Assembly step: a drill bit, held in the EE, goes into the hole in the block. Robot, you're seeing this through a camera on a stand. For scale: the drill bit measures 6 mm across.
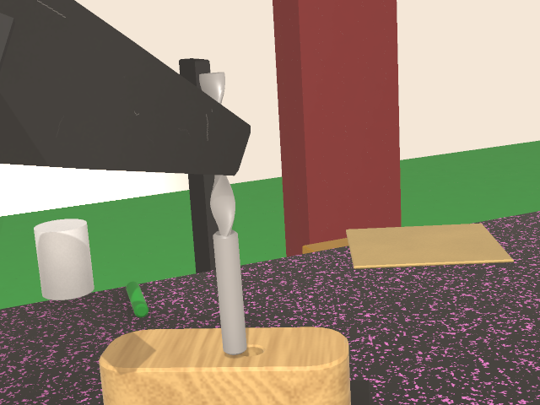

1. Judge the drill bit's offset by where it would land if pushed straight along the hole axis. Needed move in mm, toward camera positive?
-3.4 mm
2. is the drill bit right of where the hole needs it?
no
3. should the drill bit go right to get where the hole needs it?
yes
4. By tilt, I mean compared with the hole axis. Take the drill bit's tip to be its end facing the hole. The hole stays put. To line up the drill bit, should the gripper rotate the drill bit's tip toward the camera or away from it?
Rotate the tip 2° toward the camera.
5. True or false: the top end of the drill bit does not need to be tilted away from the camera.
False
